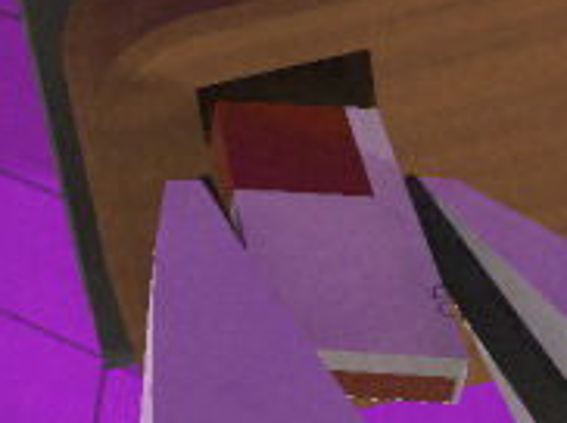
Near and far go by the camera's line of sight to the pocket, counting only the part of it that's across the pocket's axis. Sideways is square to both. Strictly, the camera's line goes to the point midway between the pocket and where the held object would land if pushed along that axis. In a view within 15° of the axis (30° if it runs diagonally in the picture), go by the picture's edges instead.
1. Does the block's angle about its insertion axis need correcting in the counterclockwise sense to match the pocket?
Yes.
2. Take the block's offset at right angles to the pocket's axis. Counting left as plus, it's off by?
0.7 mm
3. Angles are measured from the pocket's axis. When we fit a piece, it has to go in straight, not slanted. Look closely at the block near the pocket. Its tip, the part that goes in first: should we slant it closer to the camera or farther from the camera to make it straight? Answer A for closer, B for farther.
B
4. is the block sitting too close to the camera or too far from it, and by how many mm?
too far from the camera, 0.8 mm
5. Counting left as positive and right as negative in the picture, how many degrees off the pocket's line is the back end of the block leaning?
9°
